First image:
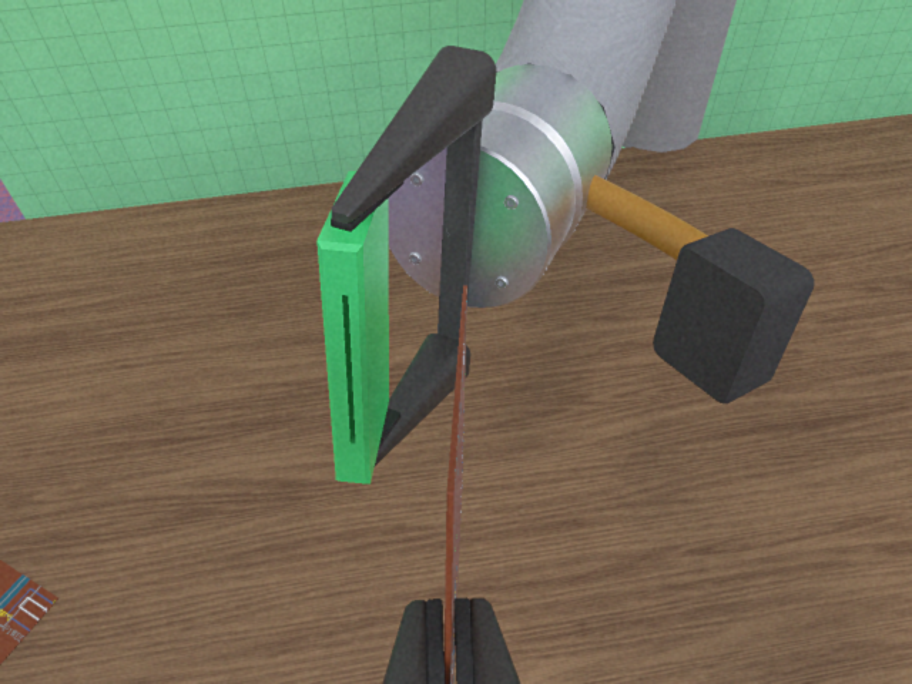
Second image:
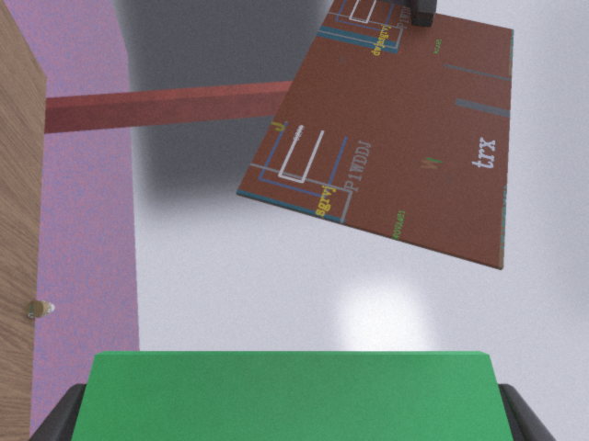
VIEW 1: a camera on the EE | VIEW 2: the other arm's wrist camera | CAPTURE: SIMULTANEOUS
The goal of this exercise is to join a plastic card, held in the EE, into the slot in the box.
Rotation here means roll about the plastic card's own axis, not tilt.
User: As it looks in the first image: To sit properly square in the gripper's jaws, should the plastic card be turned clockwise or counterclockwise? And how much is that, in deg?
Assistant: counterclockwise, 2.3 degrees
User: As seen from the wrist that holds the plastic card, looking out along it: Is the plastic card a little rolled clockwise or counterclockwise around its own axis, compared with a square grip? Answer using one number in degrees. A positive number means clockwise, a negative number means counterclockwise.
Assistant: 2.3
